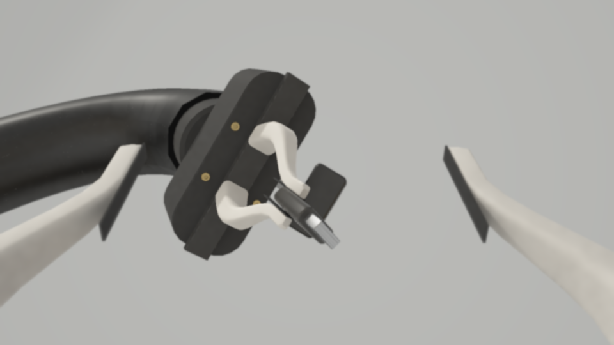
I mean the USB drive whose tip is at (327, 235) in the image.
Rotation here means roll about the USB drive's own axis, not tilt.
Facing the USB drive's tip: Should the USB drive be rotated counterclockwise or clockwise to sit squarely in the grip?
Counterclockwise
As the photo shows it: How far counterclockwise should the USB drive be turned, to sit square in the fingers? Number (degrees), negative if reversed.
16.8
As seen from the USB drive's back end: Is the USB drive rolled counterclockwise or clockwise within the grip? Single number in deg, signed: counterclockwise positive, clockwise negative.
16.8
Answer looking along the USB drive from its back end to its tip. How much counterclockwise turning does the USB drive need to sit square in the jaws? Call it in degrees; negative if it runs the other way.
-16.8
